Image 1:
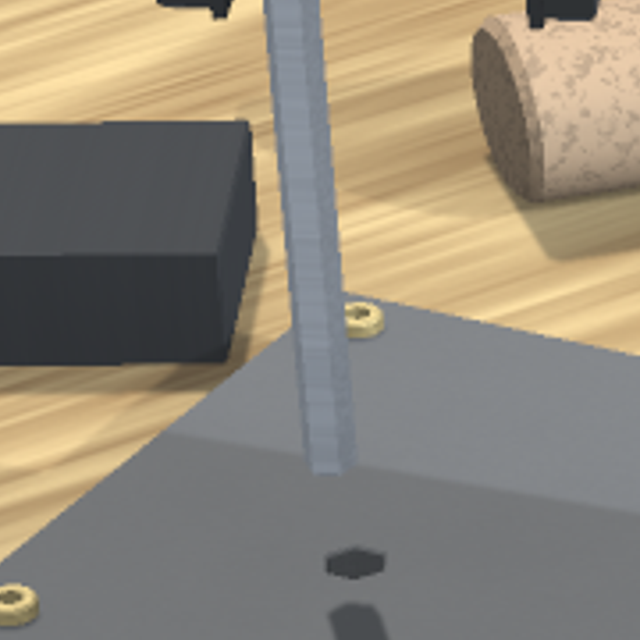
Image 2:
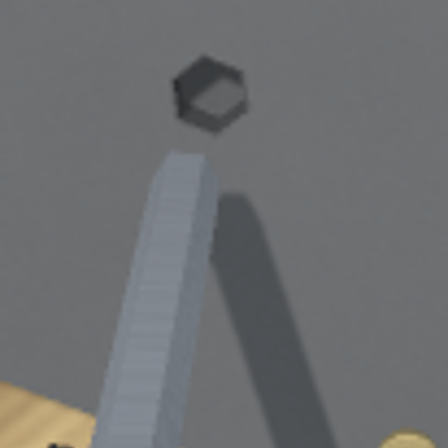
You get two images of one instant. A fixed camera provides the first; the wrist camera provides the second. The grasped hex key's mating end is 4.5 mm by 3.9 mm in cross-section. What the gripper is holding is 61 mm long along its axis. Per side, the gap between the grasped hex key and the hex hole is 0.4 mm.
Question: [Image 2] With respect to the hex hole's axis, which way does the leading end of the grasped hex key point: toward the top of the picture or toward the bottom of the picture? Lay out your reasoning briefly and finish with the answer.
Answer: Leading end at (186, 180)
30 mm back along its center line: (150, 364)
If it were straight, that would be at (150, 322)
The difference has a component of 42.3 px toward the bottom of the picture
At about 17.66 px/mm, that's 42.3 / 17.66 = 2.4 mm
Its tail end leans asin(2.4 / 30) = 5° that way, so its leading end points toward the top of the picture
So: Up
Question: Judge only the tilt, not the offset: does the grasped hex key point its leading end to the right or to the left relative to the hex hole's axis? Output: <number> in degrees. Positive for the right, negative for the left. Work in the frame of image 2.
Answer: 0
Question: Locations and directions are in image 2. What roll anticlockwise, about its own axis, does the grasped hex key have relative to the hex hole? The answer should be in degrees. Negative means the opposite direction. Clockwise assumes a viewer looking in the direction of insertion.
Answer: 20
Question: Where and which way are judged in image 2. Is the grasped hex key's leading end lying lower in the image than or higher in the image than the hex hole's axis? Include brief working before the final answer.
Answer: Leading end at (186, 180), hex hole at (210, 97)
Gap along the axis ≈ 10.8 mm
Pushed straight in, it lands at (197, 139)
Its miss has a component of 42.4 px toward the bottom of the picture
Scale that way ≈ 14.35 px/mm
Offset = 42.4 / 14.35 = 3.0 mm
So: Lower
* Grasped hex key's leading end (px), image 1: (331, 464)
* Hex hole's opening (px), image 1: (355, 562)
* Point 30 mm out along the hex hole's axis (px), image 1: (334, 236)
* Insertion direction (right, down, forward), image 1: [0.05, 0.86, 0.51]
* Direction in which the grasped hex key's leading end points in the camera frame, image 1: [0.06, 0.81, 0.58]
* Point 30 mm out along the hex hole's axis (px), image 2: (180, 215)
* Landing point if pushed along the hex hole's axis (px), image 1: (338, 579)
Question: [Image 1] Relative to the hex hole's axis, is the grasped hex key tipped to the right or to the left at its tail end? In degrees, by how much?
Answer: 1 degree left
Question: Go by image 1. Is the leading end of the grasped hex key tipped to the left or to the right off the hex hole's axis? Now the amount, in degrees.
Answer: 1 degree right
